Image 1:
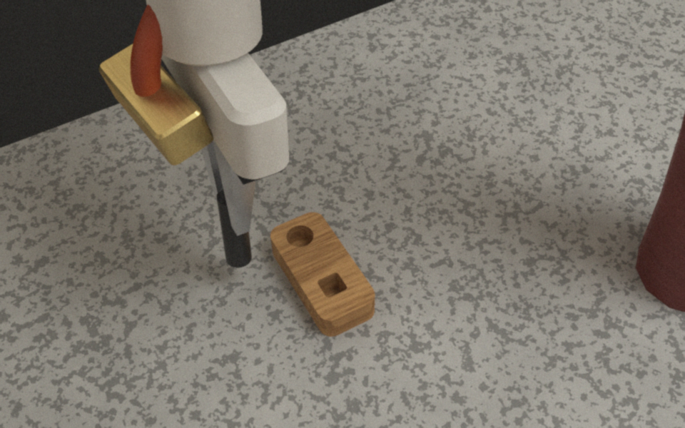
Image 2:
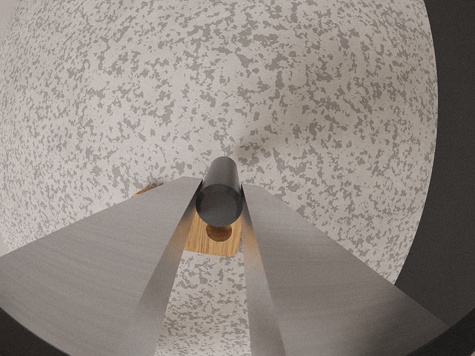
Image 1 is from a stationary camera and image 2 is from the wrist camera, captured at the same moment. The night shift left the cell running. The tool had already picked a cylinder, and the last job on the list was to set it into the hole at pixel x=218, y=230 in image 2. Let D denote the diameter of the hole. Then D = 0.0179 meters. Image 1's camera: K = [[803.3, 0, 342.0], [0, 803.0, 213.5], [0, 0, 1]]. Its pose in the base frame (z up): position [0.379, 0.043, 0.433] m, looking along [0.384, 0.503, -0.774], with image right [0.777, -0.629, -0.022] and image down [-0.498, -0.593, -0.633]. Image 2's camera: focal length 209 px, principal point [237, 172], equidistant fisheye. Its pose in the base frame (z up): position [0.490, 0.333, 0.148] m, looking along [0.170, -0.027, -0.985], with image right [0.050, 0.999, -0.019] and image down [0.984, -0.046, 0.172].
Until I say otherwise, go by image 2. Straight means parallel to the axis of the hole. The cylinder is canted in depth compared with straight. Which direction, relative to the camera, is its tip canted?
Toward the camera
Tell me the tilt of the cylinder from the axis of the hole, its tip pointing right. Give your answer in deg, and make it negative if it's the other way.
-4
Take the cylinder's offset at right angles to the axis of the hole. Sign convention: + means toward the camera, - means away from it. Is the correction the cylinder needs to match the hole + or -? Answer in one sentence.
The correction is -.
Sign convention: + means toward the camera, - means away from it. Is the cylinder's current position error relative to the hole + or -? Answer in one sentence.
The error is +.
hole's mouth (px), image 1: [300, 236]
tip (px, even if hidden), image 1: [239, 259]
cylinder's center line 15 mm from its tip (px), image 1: [236, 244]
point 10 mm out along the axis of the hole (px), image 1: [299, 226]
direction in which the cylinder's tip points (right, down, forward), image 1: [-0.01, 0.70, 0.72]
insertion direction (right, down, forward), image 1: [0.02, 0.63, 0.77]
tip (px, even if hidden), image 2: [223, 169]
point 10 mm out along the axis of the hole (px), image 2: [217, 237]
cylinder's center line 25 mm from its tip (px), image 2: [222, 180]
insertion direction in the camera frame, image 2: [0.02, -0.17, 0.99]
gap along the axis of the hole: 4.6 mm
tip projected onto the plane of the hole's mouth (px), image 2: [224, 167]
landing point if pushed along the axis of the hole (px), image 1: [239, 264]
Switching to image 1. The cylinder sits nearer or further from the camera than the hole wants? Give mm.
Nearer, 14.9 mm.
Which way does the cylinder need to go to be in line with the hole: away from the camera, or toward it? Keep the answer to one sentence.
It needs to go away from the camera.
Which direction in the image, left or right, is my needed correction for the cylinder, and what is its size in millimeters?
Right, 40.8 mm
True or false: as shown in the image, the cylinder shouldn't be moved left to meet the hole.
True
